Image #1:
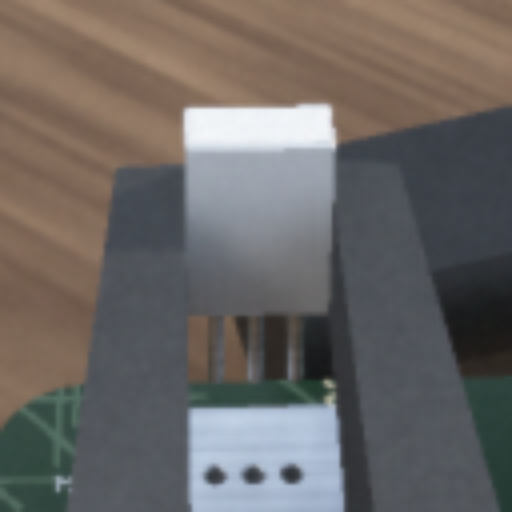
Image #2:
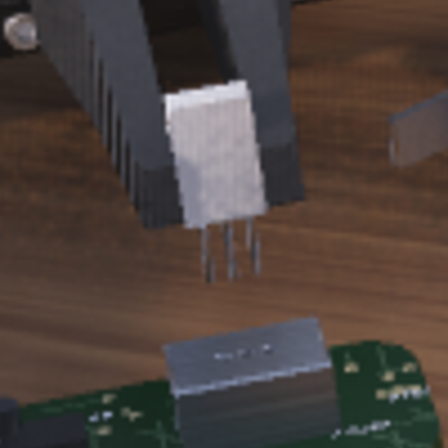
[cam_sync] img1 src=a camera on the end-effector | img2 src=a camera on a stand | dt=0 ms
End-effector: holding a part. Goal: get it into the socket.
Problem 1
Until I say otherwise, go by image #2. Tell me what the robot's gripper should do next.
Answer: It's lined up and straight, so push it straight in.
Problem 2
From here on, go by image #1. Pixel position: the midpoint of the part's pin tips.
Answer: [255, 377]
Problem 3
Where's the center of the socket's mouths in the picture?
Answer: [253, 474]
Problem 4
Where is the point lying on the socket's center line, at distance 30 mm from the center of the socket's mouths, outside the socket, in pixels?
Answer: [260, 125]
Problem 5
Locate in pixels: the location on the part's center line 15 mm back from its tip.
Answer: [257, 201]
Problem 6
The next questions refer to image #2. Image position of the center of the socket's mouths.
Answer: [246, 352]
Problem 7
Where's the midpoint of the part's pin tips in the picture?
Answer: [234, 276]
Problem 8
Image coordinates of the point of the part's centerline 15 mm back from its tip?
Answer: [214, 146]
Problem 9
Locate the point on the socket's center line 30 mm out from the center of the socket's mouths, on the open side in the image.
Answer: [205, 93]
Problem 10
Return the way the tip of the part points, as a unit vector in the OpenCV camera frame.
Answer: [0.13, 0.95, 0.29]
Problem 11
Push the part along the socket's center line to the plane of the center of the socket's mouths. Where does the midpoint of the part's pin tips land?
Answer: [246, 353]
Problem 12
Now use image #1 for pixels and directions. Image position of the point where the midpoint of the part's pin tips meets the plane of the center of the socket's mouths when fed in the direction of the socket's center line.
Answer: [253, 472]
